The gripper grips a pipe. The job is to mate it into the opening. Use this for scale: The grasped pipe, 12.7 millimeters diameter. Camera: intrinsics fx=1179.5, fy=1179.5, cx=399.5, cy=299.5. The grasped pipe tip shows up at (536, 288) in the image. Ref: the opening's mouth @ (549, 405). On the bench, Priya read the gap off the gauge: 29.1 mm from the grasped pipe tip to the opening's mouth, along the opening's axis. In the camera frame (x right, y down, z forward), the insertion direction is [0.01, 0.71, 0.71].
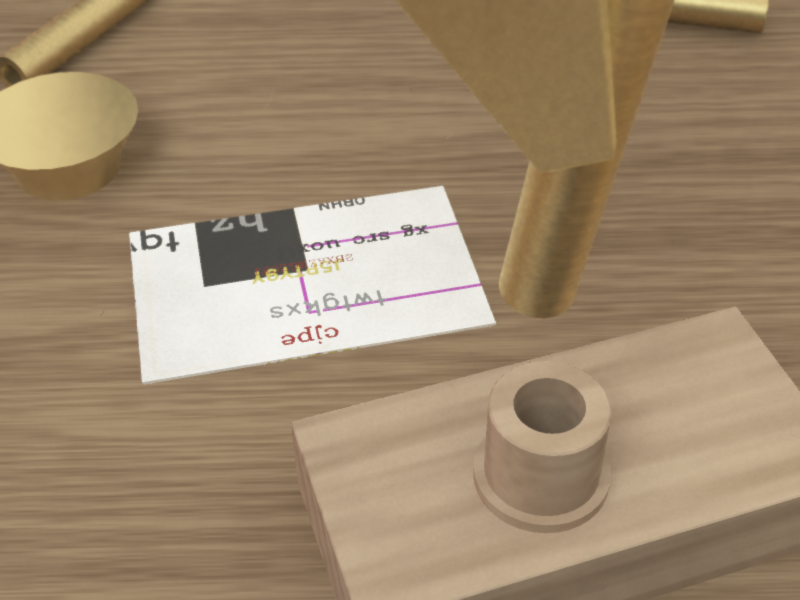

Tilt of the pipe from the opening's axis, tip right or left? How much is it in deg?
Left, 7°
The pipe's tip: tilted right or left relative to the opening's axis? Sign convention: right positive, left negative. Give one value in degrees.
-7
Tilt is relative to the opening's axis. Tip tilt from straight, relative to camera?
4° away from the camera.
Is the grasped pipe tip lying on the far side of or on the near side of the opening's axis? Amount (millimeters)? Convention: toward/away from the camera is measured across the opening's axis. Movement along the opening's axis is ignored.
0.0 mm
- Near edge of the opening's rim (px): (546, 433)
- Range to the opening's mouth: 21.7 cm
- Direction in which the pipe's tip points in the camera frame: [-0.10, 0.64, 0.77]
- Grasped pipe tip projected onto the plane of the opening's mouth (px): (525, 402)
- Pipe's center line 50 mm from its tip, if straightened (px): (562, 23)
